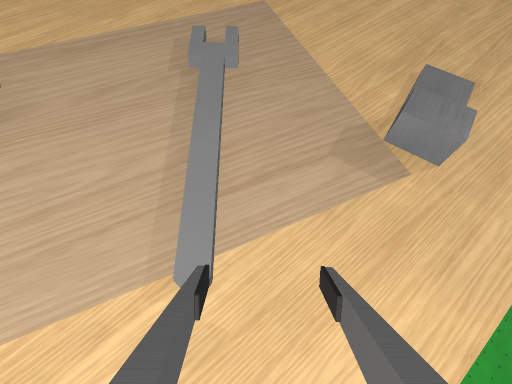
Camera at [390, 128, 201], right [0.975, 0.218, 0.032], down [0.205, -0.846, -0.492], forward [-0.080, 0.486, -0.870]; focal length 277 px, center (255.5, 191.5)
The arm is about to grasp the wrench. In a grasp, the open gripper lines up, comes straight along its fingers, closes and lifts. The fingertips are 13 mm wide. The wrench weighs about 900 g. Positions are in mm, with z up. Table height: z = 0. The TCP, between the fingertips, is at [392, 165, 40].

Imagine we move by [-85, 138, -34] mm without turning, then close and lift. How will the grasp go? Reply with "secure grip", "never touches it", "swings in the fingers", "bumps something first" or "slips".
secure grip

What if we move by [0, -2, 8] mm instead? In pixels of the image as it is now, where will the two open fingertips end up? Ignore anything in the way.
[206, 276] and [322, 277]

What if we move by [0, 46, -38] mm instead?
[233, 226] and [314, 227]

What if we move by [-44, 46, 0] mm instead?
[165, 190] and [260, 192]

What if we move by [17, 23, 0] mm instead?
[248, 244] and [351, 245]

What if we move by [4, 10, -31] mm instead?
[224, 271] and [316, 273]

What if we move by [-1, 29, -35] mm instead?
[225, 245] and [311, 247]
